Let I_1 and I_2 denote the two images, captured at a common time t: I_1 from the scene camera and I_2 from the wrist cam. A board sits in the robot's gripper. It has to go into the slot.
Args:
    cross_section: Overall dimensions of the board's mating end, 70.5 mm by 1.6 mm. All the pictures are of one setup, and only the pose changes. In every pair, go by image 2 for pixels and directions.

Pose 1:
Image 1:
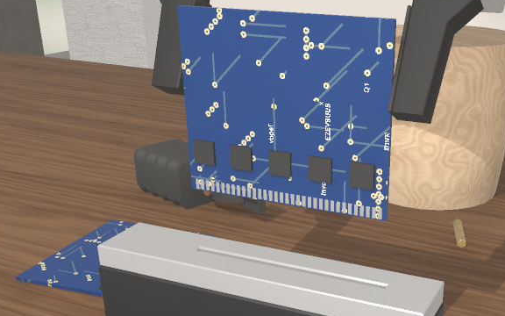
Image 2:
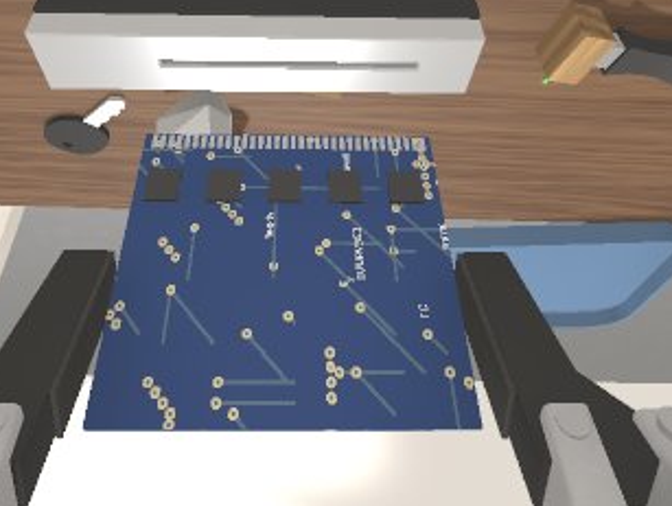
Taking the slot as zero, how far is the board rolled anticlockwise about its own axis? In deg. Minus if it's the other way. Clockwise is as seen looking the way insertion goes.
0
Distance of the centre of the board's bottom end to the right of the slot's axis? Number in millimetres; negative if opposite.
0.0

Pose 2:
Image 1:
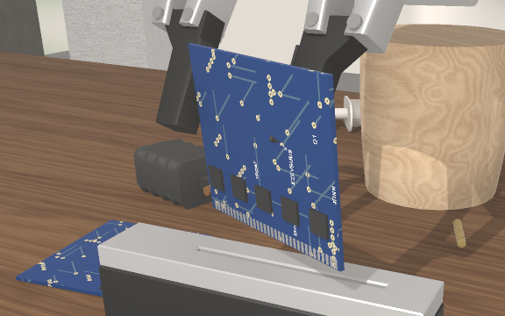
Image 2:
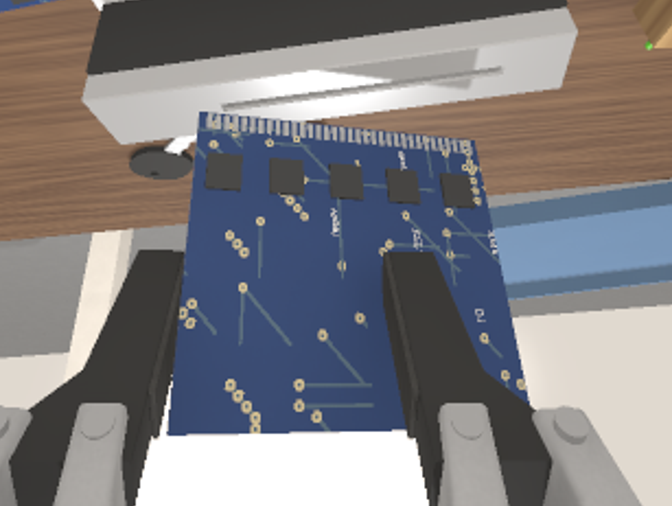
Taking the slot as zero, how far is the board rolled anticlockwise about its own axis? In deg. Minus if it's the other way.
-25
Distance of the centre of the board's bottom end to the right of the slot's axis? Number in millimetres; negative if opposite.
-5.0

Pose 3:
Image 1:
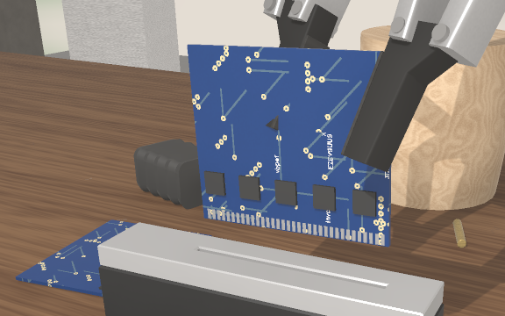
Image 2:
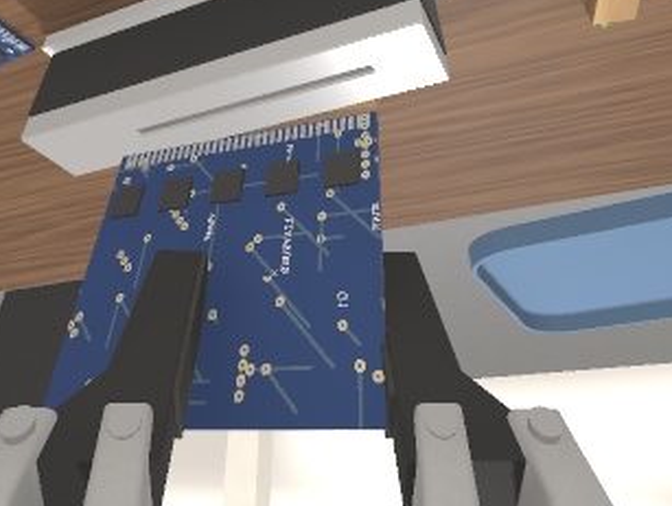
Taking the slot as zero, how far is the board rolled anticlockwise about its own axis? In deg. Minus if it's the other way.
-3
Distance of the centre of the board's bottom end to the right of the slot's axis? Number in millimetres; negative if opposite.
-0.6
